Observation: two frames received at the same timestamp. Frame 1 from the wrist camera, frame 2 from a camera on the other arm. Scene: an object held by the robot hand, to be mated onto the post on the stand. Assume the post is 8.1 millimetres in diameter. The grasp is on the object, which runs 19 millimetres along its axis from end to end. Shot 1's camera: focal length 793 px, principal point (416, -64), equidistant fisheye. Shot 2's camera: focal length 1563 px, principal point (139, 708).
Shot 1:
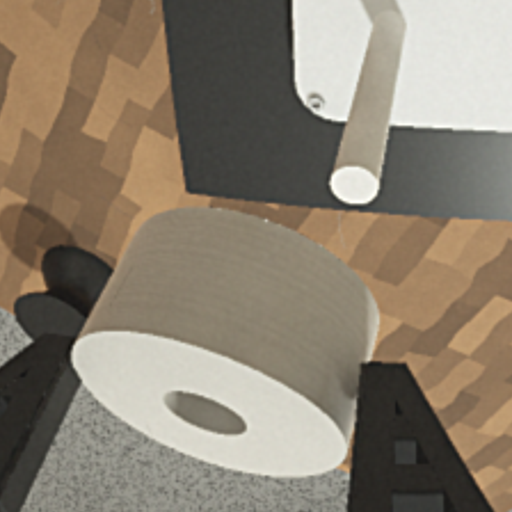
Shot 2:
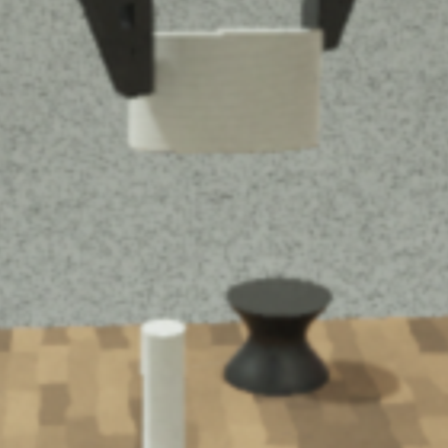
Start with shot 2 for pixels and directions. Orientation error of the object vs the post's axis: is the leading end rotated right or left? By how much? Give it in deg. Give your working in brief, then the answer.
Leading end at (224, 146)
10 mm back along its center line: (224, 86)
If it were straight, that would be at (225, 88)
The difference has a component of 0.2 px left
At about 5.63 px/mm, that's 0.2 / 5.63 = 0.0 mm
Its rear end leans asin(0.0 / 10) = 0° that way
Final answer: 0°
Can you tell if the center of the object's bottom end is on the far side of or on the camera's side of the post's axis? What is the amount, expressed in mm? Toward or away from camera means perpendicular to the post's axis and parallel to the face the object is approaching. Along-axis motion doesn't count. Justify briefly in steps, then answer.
Shot 2: leading end at (224, 146), post at (163, 327)
Shot 1: leading end at (252, 292), post at (354, 185)
Let g be the gap along the axis, d the offset away from shot 2's camera, and s the offset to the right in shot 2
s ≈ 11.3 mm
In shot 2 it looks 31.8 mm out along the axis: 0.93 g + 0.36 d - 0.01 s = 31.8
In shot 1 it looks 17.2 mm out along the axis: 0.62 g + 0.73 d - 0.29 s = 17.2
Solving: g = 34.9 mm, d = -1.6 mm
Final answer: camera's side, 1.6 mm
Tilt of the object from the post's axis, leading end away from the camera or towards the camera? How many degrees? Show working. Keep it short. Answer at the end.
If it were straight, the object would be seen about 75° from end-on
It's seen about 86° from end-on
Its rear end leans 86 - 75 = 11° away from the camera, so its leading end points towards the camera
Final answer: towards, 11°
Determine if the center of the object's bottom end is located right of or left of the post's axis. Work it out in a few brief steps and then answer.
Leading end at (224, 146), post at (163, 327)
Gap along the axis ≈ 34.8 mm
Pushed straight on, it lands at (221, 330)
Its miss has a component of 58.2 px right
Scale that way ≈ 5.15 px/mm
Offset = 58.2 / 5.15 = 11.3 mm
Final answer: right
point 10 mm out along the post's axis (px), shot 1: (345, 222)
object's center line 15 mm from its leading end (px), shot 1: (215, 387)
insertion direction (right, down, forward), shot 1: [0.07, -0.33, 0.94]
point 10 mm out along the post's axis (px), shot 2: (162, 277)
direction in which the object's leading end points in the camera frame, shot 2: [0.01, 0.91, 0.40]
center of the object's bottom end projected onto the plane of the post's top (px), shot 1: (301, 146)
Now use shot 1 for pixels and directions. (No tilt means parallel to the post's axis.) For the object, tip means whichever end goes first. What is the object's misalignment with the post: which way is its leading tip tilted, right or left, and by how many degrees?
Right, 3 degrees
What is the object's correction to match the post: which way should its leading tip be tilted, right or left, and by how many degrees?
Left, 3 degrees
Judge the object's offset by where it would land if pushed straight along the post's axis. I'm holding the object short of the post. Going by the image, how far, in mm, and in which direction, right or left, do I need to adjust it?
10.3 mm, right
